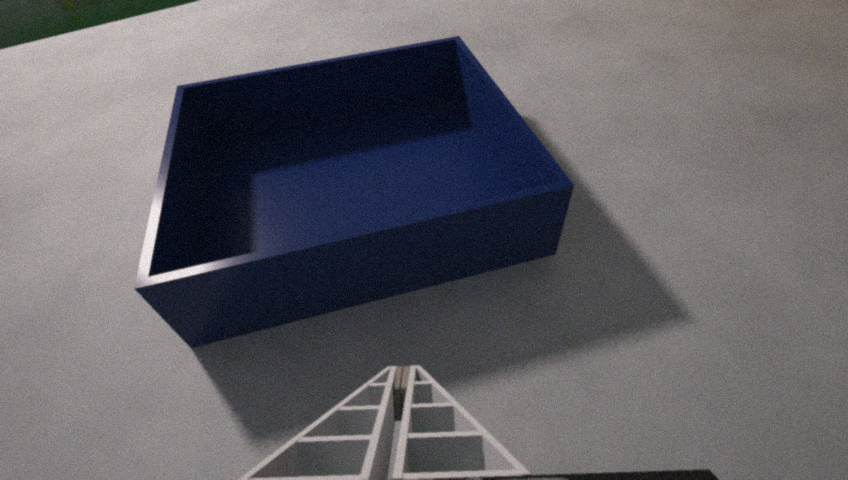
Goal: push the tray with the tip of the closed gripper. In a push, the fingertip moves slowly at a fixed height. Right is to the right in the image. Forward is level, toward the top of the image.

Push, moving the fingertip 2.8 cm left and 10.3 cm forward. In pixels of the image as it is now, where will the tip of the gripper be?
[353, 177]

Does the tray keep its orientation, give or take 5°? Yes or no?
Yes
